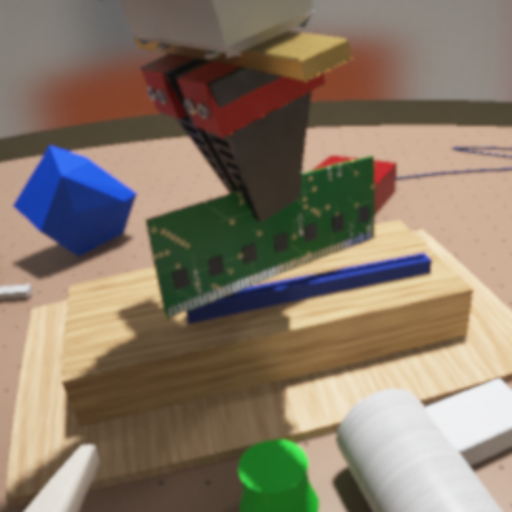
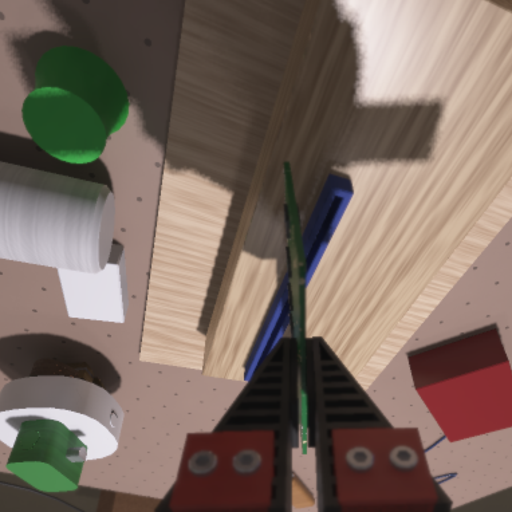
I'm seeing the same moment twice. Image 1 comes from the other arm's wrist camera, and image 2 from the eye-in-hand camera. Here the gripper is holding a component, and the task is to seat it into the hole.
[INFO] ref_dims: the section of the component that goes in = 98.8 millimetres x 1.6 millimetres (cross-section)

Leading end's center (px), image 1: x=280, y=273
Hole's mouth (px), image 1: x=312, y=277
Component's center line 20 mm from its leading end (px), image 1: x=276, y=225
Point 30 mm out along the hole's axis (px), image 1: x=309, y=209
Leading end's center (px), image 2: x=291, y=294
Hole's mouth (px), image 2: x=287, y=307
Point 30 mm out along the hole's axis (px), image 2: x=289, y=374
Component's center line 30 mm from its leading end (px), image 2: x=301, y=367
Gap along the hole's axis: 6.6 mm
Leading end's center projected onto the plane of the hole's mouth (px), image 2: x=291, y=280
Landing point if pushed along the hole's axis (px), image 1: x=281, y=288
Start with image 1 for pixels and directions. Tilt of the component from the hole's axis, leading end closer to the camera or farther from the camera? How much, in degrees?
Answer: Closer, 4°
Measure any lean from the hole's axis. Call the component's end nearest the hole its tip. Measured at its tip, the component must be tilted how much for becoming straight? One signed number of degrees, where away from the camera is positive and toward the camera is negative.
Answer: +4°
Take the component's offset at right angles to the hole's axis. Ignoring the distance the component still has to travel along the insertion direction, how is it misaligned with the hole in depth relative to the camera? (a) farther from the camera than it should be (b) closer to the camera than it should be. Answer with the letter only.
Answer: b
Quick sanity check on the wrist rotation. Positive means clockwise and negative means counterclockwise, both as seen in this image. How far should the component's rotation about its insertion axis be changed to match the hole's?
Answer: 20°
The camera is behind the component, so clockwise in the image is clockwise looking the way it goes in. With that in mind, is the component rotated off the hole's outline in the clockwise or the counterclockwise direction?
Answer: It's rotated off in the counterclockwise direction.
